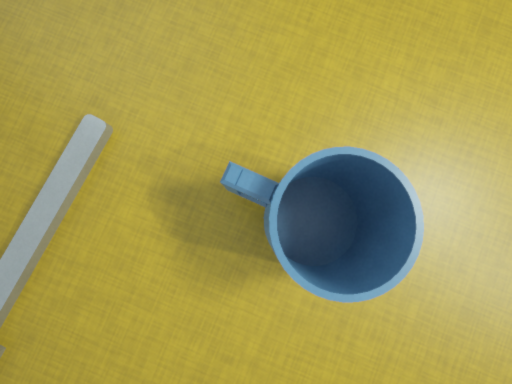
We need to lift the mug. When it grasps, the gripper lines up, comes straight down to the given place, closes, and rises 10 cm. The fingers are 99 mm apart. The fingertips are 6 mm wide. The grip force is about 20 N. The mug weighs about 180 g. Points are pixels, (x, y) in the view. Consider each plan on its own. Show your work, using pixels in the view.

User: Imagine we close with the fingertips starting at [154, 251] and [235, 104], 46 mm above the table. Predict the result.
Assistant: Way in: clear.
Between the pads: nothing. They close 14 mm to the side of it.
Answer: The fingers miss it, and close on air.

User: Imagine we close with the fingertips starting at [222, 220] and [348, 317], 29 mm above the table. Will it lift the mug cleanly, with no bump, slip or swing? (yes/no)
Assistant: Way in: clear.
The fingers overlap it by 53 mm from their tips.
They meet a corner or a slope.
That's too steep for friction to hold.
Answer: no

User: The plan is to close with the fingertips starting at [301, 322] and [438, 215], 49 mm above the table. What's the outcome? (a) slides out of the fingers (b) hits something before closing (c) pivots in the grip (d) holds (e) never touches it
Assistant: Way in: clear.
The fingers overlap it by 33 mm from their tips.
They meet a corner or a slope.
That's too steep for friction to hold.
Answer: a
